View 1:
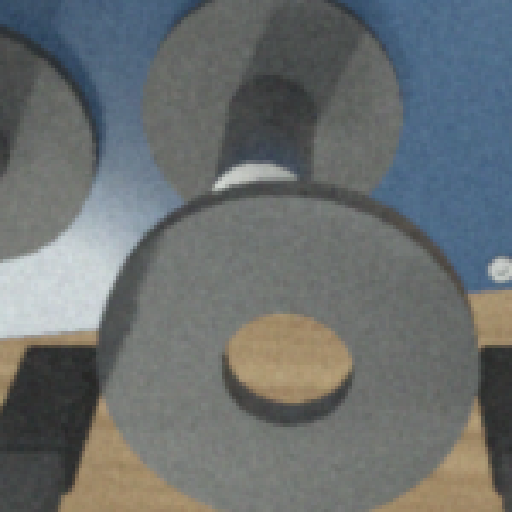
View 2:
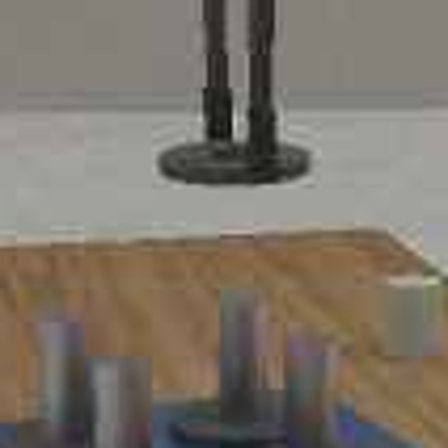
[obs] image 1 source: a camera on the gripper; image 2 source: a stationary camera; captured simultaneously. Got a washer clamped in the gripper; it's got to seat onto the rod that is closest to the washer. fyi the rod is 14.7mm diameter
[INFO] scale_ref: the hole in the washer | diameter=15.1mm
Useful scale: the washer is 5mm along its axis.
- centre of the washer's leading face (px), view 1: (290, 348)
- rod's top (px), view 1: (260, 210)
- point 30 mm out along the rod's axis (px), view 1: (246, 314)
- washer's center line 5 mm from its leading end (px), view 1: (286, 371)
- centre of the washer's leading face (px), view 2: (235, 170)
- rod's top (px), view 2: (241, 299)
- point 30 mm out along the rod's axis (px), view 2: (239, 200)
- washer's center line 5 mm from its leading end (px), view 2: (234, 154)
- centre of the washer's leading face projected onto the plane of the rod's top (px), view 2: (236, 295)
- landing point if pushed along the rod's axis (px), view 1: (299, 211)
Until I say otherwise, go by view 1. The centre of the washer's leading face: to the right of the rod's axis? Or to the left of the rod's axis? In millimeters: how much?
right, 5.6 mm
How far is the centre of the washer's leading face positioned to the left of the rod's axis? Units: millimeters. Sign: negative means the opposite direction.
-5.6
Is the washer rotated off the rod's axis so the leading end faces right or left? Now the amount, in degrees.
right, 2 deg
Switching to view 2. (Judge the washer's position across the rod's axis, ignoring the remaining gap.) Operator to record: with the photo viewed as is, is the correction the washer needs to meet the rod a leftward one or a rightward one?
Rightward
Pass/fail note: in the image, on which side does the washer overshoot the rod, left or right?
Left
